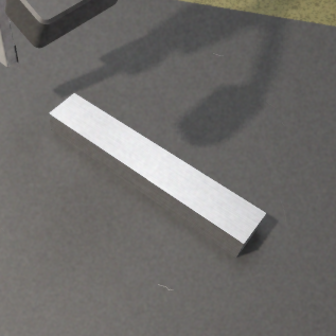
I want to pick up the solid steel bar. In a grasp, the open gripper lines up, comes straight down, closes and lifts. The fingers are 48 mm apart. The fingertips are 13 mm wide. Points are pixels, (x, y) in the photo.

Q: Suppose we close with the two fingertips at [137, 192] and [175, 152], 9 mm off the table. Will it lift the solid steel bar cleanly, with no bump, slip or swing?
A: Yes
